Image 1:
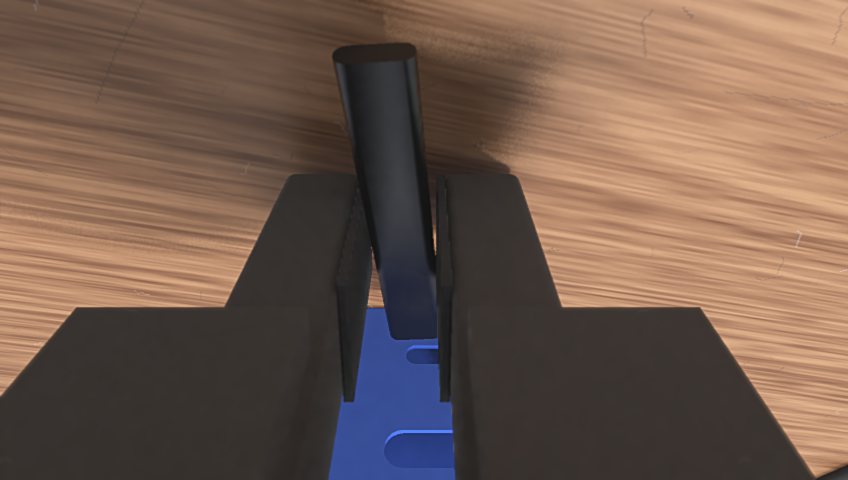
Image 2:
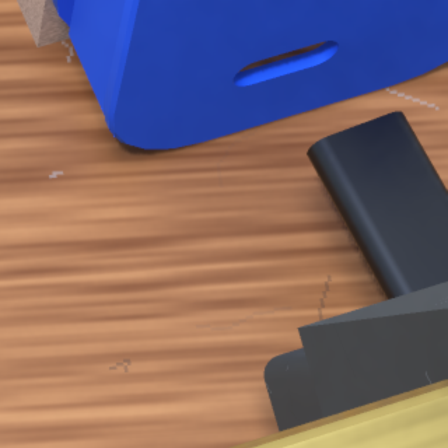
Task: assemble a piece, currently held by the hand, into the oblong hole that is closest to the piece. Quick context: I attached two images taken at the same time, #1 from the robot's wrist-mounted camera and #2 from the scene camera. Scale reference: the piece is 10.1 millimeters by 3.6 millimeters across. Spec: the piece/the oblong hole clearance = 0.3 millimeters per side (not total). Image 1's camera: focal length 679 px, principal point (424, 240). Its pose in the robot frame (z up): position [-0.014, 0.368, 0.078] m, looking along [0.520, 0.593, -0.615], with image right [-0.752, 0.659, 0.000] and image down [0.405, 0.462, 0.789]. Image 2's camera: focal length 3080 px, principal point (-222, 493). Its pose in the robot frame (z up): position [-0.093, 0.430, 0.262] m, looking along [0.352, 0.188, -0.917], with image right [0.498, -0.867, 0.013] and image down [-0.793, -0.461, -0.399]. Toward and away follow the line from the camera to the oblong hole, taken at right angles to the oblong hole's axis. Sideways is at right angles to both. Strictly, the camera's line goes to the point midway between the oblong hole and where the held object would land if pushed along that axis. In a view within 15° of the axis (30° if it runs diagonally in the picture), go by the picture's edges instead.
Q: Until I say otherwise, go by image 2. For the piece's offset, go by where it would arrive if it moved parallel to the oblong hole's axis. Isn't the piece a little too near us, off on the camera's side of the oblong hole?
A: No
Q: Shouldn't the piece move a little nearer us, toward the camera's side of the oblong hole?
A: Yes
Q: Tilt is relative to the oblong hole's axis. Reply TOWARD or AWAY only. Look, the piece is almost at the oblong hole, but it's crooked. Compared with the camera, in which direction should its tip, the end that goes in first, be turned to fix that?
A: AWAY
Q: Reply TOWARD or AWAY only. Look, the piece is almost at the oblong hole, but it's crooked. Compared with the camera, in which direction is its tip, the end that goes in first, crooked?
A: TOWARD
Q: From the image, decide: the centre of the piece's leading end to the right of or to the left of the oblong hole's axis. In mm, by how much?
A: 3.0 mm right
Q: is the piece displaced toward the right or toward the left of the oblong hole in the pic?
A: toward the right
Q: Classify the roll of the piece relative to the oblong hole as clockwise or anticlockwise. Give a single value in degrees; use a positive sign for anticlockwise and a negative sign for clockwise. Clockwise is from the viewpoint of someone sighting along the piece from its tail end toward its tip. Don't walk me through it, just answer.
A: 0
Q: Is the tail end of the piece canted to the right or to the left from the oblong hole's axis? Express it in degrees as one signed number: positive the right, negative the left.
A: 4
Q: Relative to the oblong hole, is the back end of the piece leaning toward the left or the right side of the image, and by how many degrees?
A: Toward the right side, 4 degrees
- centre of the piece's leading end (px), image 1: (415, 331)
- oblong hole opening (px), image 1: (432, 354)
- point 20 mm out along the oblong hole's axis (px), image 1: (433, 301)
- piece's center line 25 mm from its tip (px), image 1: (404, 253)
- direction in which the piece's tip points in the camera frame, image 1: [0.07, 0.62, 0.79]
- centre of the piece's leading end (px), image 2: (355, 134)
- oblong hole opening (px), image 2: (285, 63)
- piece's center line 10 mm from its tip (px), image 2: (404, 221)
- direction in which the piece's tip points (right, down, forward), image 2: [-0.39, -0.85, 0.36]
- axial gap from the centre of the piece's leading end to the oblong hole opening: 9.1 mm
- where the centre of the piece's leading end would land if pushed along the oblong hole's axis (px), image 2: (317, 54)
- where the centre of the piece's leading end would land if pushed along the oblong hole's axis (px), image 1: (416, 354)
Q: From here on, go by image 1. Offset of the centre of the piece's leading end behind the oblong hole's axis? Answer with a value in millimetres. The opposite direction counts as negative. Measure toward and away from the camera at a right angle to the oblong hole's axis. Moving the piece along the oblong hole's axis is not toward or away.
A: 0.1
